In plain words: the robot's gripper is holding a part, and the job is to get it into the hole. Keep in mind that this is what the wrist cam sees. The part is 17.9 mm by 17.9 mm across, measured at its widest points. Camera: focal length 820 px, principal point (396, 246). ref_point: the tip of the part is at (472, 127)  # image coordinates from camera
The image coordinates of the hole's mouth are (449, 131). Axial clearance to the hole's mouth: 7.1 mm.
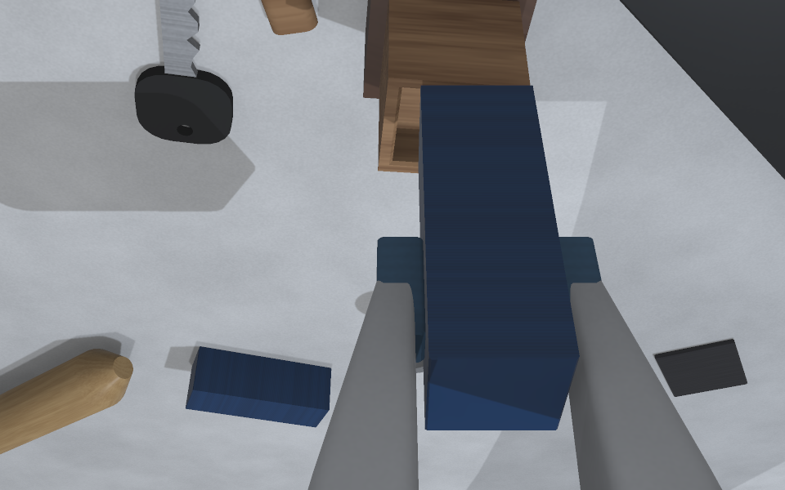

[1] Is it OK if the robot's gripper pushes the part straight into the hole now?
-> No. Swing the part's rear end 5.9° away from the camera, pivoting on its tip. Roll it 5.2° clockwise, as seen from its rear end. Shift the part 4.0 mm left and 8.4 mm away from the camera. Then guide it straight in.
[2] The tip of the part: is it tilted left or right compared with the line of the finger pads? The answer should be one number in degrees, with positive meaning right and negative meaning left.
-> 0.0
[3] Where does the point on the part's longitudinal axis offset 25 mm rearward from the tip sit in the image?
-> (482, 238)
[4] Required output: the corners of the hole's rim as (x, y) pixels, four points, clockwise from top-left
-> (402, 89), (512, 97), (491, 169), (392, 163)
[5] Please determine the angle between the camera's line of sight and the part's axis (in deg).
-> 41.2
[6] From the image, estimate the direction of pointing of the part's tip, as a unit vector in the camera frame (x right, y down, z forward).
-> [0.00, -0.76, 0.65]
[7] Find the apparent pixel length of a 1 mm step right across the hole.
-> 5.5
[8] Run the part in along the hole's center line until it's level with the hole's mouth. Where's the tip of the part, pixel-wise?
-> (470, 96)
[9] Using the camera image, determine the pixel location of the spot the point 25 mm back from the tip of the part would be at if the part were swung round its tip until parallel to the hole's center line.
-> (481, 249)
